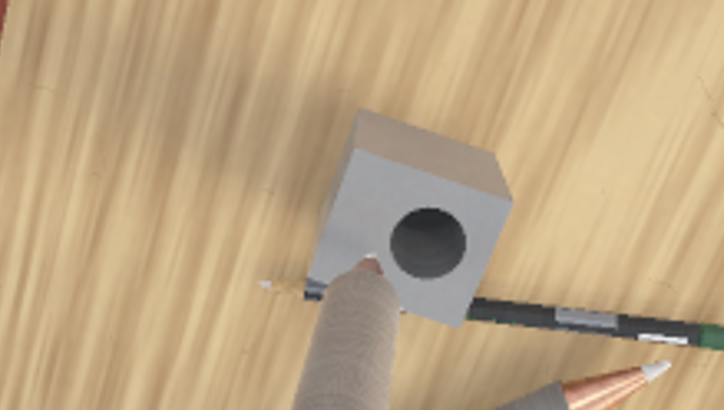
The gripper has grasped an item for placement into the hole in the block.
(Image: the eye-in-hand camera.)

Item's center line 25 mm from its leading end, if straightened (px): (370, 291)
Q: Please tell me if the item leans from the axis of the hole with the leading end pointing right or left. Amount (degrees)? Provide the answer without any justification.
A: 4 degrees right
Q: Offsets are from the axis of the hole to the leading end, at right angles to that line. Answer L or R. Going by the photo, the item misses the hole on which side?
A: L
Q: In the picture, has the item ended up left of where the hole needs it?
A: Yes
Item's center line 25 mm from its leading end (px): (362, 298)
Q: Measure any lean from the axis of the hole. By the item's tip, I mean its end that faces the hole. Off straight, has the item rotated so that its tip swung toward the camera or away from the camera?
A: Toward the camera
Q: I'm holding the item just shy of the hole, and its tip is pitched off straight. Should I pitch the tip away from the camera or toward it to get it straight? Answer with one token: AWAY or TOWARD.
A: AWAY
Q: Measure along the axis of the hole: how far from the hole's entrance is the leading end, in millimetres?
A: Unclear from this far: probably 0 to 5 mm. A closer look would settle it.
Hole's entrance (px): (428, 243)
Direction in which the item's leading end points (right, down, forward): [0.18, -0.43, 0.88]
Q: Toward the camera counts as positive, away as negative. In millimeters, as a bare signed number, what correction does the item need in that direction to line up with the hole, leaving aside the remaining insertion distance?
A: 1.7
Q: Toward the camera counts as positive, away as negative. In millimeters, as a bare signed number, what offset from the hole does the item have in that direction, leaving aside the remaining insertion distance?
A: -1.7
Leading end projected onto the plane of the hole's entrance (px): (371, 253)
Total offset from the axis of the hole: 13.5 mm
